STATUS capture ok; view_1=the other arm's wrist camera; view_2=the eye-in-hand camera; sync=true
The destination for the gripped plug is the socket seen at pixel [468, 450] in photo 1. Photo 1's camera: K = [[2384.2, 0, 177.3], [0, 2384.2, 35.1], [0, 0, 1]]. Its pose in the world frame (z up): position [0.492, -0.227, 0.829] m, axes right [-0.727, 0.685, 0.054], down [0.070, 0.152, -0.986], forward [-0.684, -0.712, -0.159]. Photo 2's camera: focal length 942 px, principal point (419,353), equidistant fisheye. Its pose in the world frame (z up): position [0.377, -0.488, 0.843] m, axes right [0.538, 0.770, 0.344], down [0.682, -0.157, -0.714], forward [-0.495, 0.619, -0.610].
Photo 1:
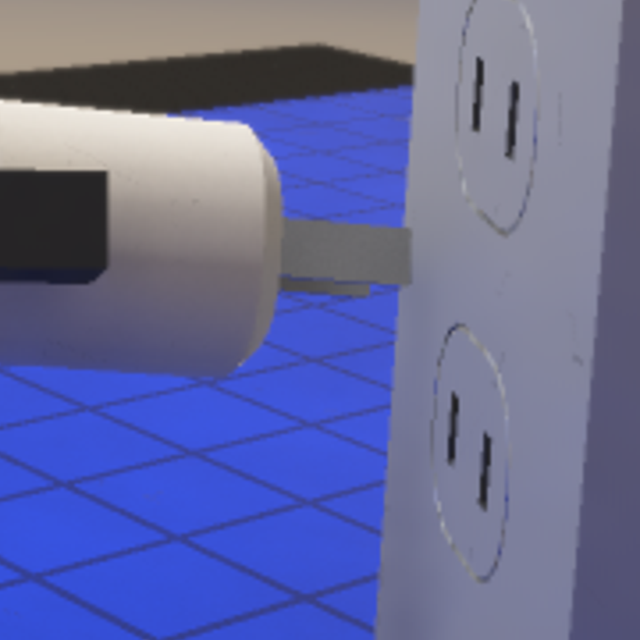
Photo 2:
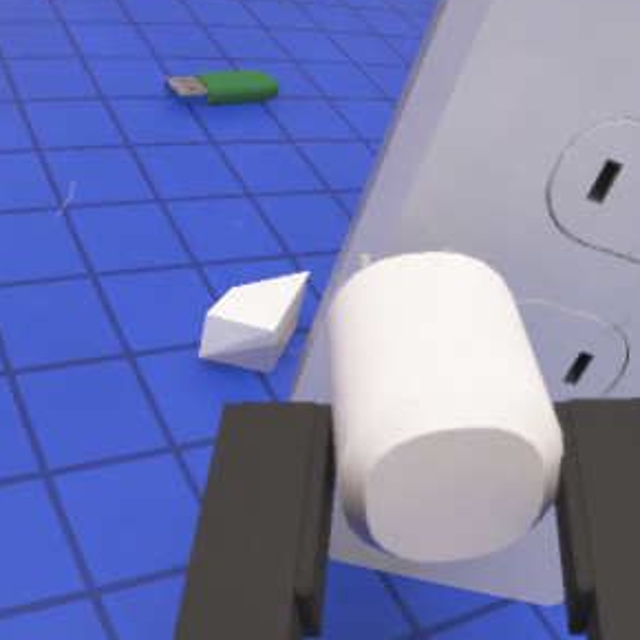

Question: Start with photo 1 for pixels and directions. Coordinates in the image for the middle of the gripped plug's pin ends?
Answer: (388,264)

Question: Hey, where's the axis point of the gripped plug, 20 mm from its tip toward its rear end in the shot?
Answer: (217,250)

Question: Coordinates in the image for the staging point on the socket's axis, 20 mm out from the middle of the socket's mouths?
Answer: (273,449)

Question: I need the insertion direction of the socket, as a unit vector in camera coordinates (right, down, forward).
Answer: [0.99, 0.03, 0.14]

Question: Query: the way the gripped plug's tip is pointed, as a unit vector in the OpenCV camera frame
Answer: [0.96, 0.10, 0.26]

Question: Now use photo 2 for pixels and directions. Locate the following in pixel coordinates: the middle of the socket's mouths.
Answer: (545,359)

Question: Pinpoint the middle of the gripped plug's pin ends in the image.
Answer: (406,266)

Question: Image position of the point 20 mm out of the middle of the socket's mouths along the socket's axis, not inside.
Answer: (556,442)

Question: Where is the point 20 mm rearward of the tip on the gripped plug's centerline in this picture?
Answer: (422,342)

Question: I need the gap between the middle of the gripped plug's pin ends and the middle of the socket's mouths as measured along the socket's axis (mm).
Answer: 2.3

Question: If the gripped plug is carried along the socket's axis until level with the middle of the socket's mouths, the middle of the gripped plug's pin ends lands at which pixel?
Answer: (406,257)

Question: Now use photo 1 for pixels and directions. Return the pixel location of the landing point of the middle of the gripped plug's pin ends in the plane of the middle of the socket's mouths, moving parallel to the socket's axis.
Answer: (408,264)

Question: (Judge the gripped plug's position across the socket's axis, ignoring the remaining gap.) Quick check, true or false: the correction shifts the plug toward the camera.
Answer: True

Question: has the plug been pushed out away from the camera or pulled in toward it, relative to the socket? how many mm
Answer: pushed out away from the camera, 24.9 mm

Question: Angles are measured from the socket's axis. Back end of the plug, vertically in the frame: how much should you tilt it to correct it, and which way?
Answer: 3°, down

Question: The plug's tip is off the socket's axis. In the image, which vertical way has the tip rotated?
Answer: Down

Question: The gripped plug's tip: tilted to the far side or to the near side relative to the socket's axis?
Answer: far side

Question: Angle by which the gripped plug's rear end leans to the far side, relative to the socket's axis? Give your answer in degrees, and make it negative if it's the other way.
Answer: -7

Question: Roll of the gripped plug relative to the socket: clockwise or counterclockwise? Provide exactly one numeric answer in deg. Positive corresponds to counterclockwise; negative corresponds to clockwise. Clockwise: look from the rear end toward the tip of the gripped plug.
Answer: 22

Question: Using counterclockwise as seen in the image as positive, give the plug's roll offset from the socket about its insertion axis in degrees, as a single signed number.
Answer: 22

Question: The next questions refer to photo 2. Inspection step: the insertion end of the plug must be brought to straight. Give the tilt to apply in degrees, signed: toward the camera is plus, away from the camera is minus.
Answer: 2°

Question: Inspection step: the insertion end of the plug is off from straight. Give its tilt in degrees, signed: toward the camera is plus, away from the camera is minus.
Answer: -2°

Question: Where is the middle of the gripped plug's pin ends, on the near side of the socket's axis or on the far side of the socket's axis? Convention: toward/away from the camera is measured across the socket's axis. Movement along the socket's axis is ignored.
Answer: near side
